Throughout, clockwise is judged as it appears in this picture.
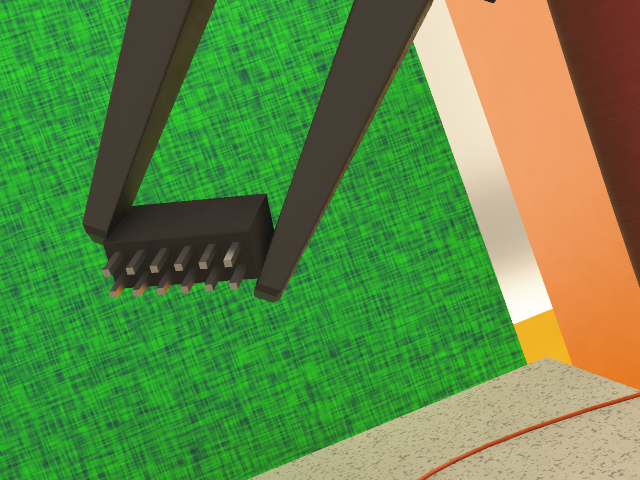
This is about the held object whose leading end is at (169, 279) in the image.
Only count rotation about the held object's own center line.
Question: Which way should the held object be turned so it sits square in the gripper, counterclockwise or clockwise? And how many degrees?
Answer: Clockwise, 26°
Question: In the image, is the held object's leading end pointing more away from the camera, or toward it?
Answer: Toward
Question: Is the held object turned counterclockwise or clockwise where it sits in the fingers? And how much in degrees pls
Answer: Counterclockwise, 26°
